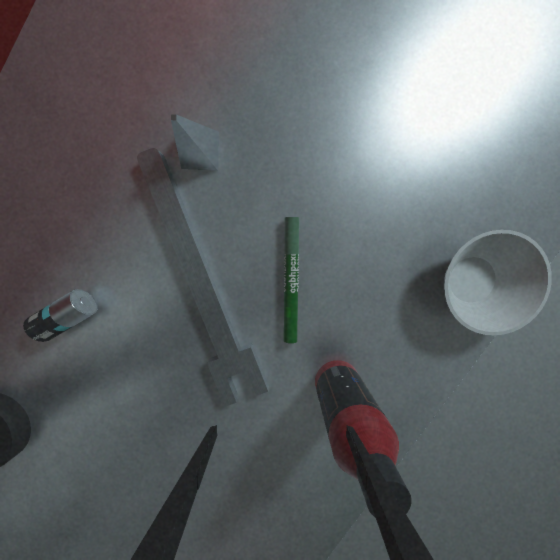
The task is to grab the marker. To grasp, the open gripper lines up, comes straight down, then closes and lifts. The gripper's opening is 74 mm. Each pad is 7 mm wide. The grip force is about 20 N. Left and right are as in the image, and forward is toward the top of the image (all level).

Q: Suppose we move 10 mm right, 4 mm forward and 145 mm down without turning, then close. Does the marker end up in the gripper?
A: No

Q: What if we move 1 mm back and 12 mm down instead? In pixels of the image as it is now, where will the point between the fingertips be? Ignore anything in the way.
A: (281, 418)
